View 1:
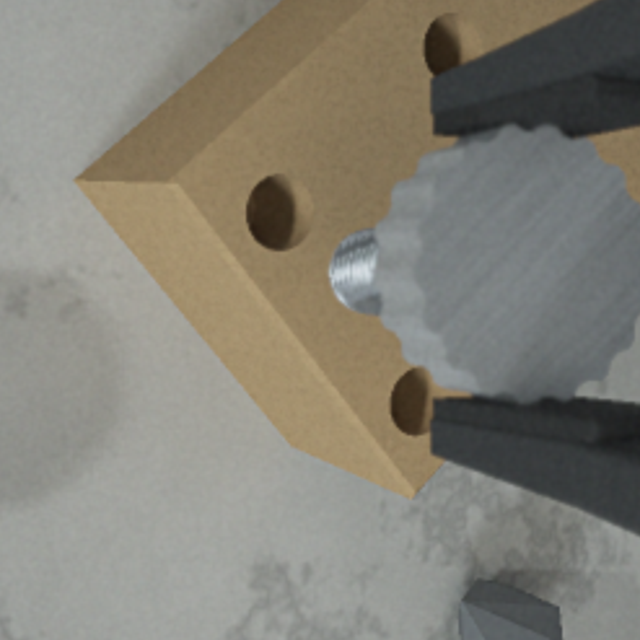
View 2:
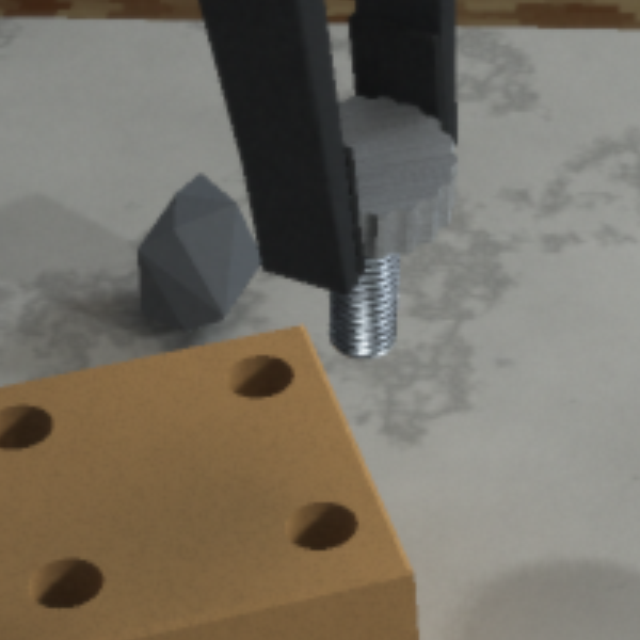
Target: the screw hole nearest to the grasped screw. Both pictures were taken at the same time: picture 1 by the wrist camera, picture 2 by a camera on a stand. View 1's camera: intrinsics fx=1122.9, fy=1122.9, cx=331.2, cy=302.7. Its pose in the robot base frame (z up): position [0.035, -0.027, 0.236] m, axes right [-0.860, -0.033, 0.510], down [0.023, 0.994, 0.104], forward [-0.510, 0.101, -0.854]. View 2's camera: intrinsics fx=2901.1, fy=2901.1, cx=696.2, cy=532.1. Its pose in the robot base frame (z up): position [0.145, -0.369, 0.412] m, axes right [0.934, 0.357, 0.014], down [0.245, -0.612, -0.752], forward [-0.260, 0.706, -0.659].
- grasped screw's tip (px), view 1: [367, 271]
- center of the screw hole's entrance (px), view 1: [280, 212]
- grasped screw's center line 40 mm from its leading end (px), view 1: [526, 264]
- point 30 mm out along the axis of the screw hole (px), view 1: [376, 219]
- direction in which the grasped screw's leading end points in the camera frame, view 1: [-0.38, -0.01, 0.92]
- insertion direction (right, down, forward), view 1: [-0.51, -0.10, 0.85]
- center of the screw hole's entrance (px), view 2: [321, 525]
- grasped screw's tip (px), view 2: [362, 337]
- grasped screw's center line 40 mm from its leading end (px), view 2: [368, 165]
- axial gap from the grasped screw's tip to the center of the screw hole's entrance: 40.3 mm
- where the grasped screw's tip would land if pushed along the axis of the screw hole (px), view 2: [376, 513]
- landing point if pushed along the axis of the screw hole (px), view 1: [238, 252]

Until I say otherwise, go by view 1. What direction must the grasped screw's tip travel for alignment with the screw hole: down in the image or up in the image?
up

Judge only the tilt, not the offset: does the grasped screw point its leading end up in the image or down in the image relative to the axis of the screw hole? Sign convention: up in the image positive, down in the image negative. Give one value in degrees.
-4.9

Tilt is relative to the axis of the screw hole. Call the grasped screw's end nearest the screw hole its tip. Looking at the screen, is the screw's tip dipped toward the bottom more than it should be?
Yes

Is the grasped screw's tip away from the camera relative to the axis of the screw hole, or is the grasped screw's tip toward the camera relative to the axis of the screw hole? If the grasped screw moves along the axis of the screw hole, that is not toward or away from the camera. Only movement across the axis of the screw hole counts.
toward

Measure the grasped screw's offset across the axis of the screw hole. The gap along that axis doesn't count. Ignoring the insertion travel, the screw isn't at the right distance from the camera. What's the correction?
Move it farther from the camera.

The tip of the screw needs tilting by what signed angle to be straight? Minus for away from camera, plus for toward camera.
+8.6°

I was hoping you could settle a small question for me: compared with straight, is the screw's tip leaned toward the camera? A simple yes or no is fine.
No
